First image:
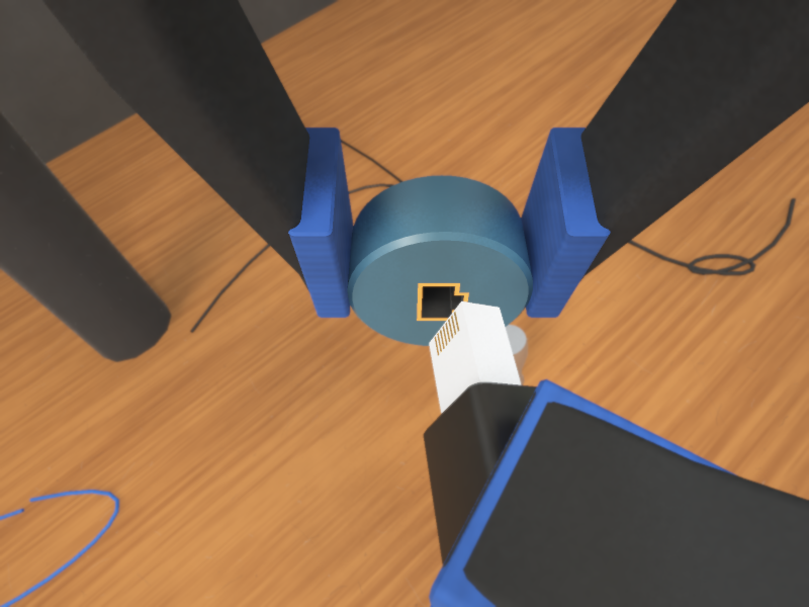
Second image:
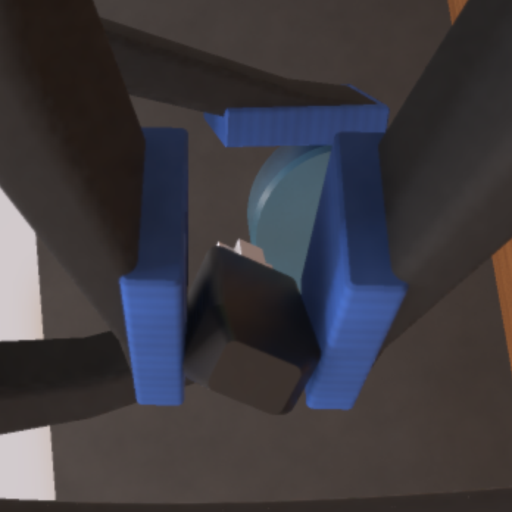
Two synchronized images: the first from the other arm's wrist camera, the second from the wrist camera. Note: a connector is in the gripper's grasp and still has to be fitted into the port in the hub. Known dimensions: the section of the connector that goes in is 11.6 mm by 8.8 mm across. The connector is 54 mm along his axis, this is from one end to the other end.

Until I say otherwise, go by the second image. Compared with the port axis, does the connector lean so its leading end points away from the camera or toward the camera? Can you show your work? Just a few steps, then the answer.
If it were straight, the connector would be seen about 23° from end-on
It's seen about 16° from end-on
Its tail end leans 23 - 16 = 7° toward the camera, so its leading end points away from the camera
Answer: Away
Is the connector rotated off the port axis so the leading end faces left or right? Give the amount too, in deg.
Left, 2 deg
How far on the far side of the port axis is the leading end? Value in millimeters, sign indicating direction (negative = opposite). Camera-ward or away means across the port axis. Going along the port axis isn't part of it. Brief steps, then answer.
The second image: leading end at (238, 268), port at (345, 238)
The first image: leading end at (462, 324), port at (437, 302)
Let g be the gap along the axis, d the offset away from the second image's camera, and s the offset to the right in the second image
s ≈ -23.2 mm
In the second image it looks -3.6 mm out along the axis: 0.39 g + 0.91 d + 0.15 s = -3.6
In the first image it looks 3.7 mm out along the axis: 0.81 g + 0.15 d + 0.57 s = 3.7
Solving: g = 22.7 mm, d = -9.9 mm
Answer: -9.9
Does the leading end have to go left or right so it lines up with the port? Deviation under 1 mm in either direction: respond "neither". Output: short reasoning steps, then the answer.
Leading end at (238, 268), port at (345, 238)
Gap along the axis ≈ 22.9 mm
Pushed straight in, it lands at (234, 228)
Its miss has a component of 104.7 px left
Scale that way ≈ 4.52 px/mm
Offset = 104.7 / 4.52 = 23.2 mm
Answer: Right
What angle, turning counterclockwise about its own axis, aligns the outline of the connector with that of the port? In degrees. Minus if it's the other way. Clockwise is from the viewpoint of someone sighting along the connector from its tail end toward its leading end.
23
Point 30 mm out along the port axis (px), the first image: (443, 430)
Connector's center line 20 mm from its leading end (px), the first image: (489, 445)
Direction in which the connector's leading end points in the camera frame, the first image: [-0.12, -0.80, 0.59]
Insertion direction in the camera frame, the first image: [0.00, -0.81, 0.59]
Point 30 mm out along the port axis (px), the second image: (370, 294)
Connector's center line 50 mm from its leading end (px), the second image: (252, 368)
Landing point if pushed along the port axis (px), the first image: (454, 221)
